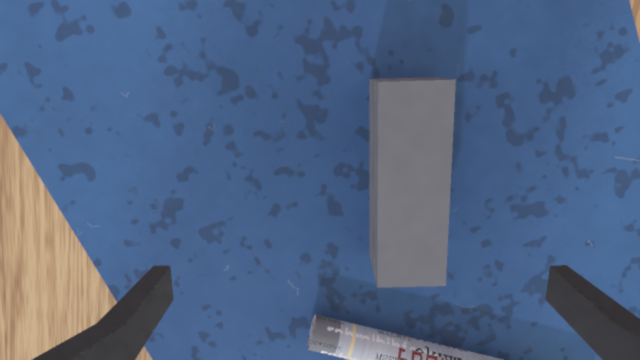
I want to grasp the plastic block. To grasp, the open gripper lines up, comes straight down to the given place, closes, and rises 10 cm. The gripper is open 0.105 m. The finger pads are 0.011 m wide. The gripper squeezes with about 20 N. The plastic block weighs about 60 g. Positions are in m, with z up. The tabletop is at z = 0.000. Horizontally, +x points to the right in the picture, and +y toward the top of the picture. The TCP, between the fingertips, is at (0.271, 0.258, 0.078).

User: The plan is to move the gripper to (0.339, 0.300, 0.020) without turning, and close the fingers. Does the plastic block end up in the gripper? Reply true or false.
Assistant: false

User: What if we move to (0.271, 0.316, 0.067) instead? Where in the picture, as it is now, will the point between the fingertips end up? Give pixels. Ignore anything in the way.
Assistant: (361, 67)
